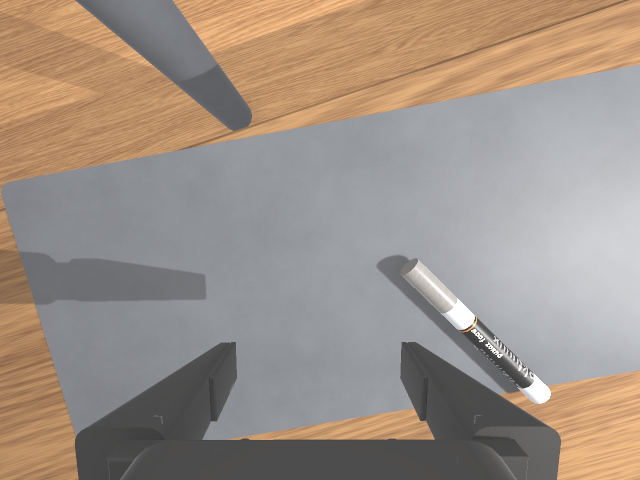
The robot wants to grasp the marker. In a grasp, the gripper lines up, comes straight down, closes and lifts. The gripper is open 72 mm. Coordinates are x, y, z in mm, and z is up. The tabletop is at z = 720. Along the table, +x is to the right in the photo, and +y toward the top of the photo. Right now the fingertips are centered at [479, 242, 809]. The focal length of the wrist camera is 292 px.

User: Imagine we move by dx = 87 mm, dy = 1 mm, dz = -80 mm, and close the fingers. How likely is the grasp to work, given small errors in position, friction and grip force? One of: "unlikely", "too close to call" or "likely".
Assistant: too close to call

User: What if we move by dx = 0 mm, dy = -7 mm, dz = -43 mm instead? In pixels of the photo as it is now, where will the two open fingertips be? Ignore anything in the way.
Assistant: [257, 332] and [379, 332]

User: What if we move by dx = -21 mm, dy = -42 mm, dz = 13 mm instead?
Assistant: [179, 471] and [353, 470]
